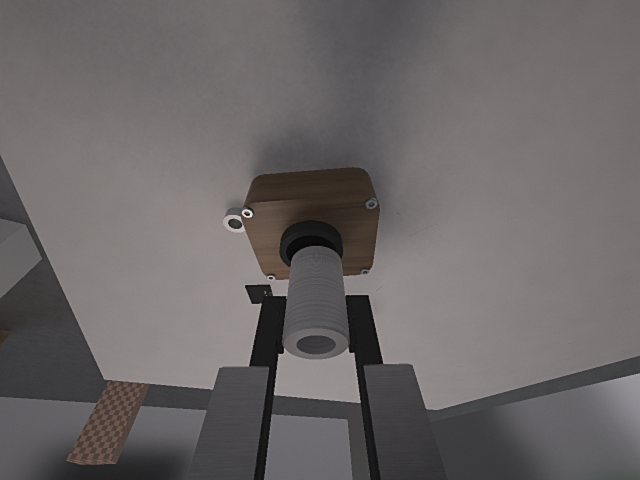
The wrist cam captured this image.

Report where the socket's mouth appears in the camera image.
(311, 253)
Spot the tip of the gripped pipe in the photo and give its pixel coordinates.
(316, 264)
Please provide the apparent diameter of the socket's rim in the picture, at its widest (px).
50
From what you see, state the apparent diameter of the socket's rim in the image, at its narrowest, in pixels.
34
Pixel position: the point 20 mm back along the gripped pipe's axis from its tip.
(316, 291)
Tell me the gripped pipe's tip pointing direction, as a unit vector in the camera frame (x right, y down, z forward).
[-0.01, -0.64, 0.77]
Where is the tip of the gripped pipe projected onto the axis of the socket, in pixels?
(311, 260)
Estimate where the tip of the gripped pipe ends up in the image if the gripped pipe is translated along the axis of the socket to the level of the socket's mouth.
(316, 257)
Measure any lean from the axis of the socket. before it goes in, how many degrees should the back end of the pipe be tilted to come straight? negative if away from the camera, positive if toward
-4.7°
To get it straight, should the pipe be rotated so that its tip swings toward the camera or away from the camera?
Toward the camera
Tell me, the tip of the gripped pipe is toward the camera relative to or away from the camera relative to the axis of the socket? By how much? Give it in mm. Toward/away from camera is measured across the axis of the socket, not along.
3.6 mm away
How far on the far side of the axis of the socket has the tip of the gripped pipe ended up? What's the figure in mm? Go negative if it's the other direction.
3.6
